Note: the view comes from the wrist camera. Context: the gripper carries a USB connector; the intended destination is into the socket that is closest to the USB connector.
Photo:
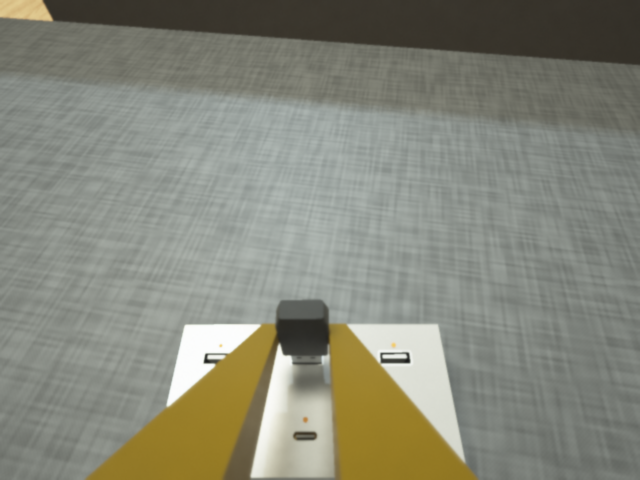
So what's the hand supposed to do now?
It's lined up and straight, so push it straight in.
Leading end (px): (306, 357)
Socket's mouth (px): (306, 358)
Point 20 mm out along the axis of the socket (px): (304, 339)
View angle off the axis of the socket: 19°
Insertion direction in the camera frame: [0.01, 0.60, 0.80]
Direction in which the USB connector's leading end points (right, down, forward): [0.01, 0.60, 0.80]
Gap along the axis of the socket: 1 mm
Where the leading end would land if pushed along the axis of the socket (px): (306, 358)
